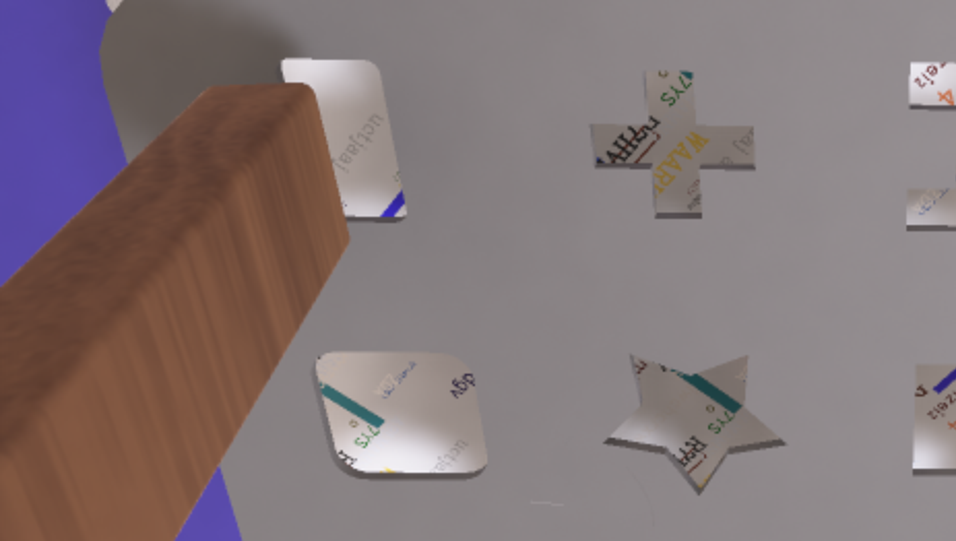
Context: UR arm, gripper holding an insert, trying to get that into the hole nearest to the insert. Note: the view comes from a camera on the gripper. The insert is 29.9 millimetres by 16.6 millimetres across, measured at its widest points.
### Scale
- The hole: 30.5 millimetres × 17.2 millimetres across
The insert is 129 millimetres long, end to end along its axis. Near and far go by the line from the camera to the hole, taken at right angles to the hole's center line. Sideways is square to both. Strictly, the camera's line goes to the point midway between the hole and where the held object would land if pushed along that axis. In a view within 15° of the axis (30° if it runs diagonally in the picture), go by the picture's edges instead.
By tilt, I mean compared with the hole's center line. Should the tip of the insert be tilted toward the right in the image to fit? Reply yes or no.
yes
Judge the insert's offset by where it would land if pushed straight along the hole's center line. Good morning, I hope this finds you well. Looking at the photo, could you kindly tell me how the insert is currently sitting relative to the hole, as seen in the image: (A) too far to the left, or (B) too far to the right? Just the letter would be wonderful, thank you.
A
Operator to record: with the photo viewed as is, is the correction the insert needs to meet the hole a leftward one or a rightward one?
Rightward
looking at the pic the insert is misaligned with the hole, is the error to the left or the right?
to the left
